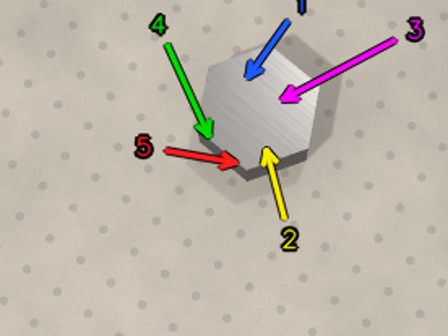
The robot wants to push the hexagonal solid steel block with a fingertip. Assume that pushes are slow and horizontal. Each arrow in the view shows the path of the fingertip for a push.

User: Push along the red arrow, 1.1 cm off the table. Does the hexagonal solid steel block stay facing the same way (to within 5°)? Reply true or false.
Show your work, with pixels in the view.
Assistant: The push goes from [166, 150] to [235, 162].
In the view, it goes mostly right.
The center of mass is at [258, 114].
The push's line passes below the center of mass.
Pushing right, below the center of mass, turns it counterclockwise.
Answer: false
